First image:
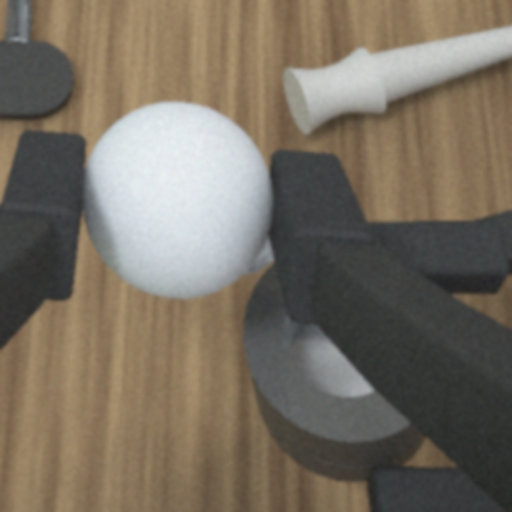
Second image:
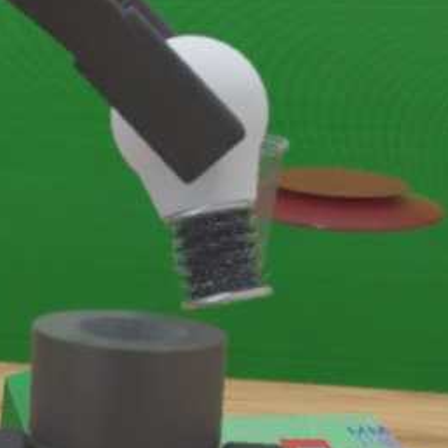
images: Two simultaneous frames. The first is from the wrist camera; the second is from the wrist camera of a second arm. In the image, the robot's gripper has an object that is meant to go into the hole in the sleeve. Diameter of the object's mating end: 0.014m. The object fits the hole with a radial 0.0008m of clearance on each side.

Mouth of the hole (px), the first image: x=342, y=336
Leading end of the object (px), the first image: x=239, y=226
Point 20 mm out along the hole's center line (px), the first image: x=342, y=288
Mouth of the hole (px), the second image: x=128, y=328
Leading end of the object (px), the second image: x=227, y=301
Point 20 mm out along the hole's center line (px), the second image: x=136, y=184
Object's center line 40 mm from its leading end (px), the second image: x=173, y=45
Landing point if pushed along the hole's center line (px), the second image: x=226, y=317
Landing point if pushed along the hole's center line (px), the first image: x=240, y=231

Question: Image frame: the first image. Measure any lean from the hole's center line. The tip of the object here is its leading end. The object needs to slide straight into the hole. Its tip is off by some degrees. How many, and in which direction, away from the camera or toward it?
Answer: 13 degrees, away from the camera.

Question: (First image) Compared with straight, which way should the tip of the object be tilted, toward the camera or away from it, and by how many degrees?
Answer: Toward the camera, 13°

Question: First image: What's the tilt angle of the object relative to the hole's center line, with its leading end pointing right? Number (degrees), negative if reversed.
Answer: 13

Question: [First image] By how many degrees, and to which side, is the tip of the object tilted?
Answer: 13° to the right

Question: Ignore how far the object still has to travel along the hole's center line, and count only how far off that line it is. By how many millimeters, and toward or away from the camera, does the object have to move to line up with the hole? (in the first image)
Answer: 15.3 mm toward the camera.

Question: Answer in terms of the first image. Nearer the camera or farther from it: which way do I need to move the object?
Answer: Nearer the camera.
